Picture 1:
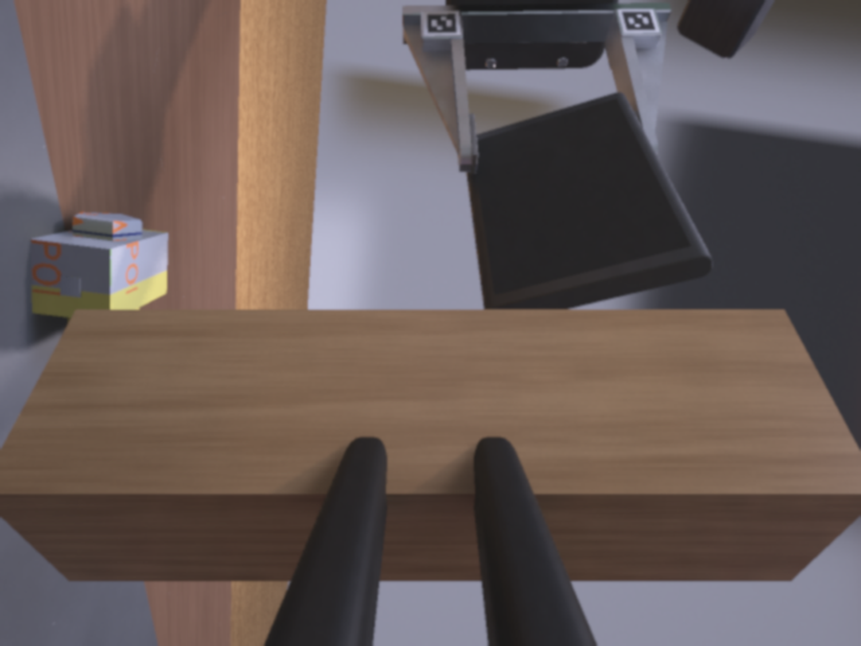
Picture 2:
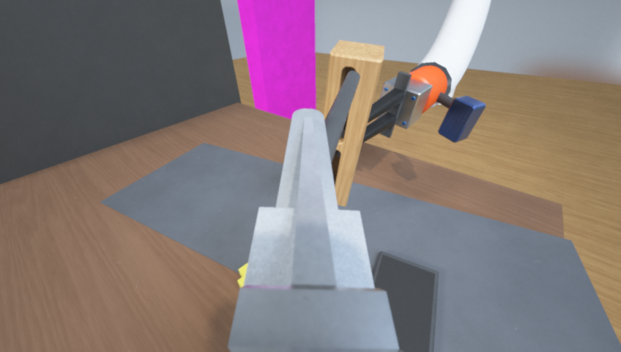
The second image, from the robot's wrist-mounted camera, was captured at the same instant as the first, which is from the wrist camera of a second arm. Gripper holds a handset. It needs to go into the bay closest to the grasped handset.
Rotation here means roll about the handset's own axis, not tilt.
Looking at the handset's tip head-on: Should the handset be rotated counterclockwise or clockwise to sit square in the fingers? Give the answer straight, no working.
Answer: clockwise
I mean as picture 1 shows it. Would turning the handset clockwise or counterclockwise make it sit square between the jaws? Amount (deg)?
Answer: clockwise, 18°
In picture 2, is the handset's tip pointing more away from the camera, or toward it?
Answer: away
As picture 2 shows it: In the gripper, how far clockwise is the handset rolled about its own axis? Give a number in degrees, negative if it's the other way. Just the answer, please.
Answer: 18
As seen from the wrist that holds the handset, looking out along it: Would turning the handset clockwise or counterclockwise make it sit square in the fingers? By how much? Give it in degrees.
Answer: counterclockwise, 18°
